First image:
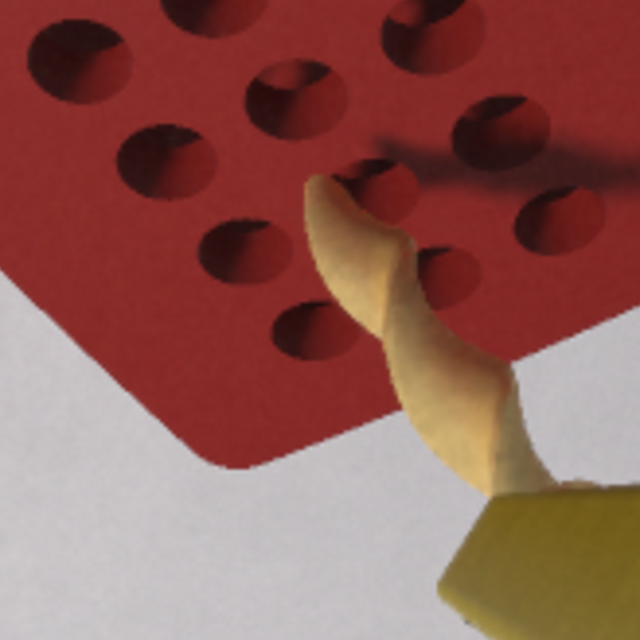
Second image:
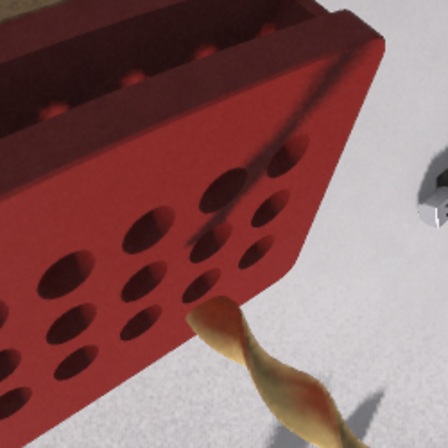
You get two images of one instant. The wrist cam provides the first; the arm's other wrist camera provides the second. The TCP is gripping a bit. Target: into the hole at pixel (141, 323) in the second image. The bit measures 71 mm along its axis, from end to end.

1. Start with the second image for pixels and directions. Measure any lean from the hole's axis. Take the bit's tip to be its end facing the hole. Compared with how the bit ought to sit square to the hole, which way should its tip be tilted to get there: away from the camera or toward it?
Toward it
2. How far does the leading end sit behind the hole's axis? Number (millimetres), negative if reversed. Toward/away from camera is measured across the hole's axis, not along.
-10
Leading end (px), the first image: (334, 208)
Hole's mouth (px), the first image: (166, 163)
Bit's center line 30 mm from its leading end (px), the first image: (487, 432)
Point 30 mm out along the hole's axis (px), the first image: (161, 454)
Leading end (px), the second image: (206, 308)
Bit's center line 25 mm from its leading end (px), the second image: (325, 425)
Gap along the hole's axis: 8 mm
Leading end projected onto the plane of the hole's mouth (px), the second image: (170, 266)
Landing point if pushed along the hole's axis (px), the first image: (326, 138)
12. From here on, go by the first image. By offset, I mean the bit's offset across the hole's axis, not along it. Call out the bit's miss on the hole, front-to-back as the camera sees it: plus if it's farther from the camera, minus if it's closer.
-2 mm
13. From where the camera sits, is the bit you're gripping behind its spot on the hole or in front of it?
In front
